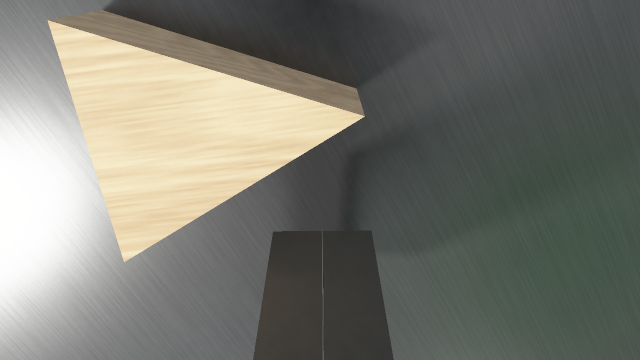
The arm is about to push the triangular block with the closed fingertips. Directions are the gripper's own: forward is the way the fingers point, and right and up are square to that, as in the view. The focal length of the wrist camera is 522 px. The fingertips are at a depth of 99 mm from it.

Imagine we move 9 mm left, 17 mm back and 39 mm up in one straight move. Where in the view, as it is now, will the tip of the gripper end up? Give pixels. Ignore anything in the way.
[248, 117]

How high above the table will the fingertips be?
36 mm

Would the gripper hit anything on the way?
No.

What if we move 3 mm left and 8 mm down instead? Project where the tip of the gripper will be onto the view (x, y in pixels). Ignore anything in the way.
[305, 313]
